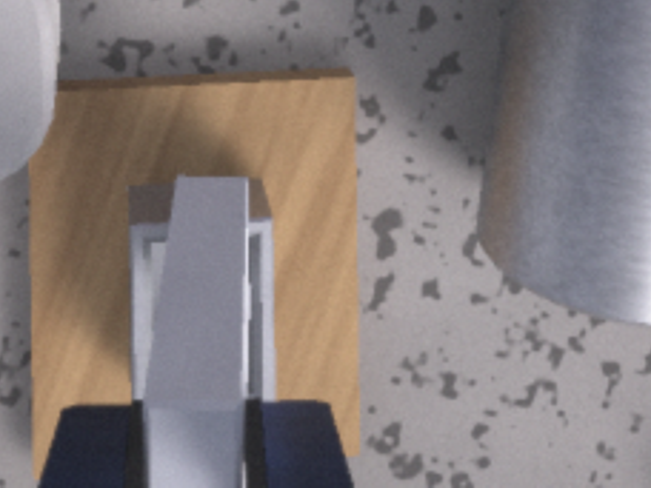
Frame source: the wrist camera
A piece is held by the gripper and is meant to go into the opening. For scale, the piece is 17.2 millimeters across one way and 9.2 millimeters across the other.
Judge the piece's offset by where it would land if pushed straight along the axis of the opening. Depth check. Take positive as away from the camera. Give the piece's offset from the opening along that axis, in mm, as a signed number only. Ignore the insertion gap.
-12.1
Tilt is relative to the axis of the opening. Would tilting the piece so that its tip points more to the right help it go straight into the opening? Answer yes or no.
no
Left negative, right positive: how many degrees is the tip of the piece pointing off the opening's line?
8°
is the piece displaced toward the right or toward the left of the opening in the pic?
toward the right
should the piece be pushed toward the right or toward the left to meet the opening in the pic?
toward the left
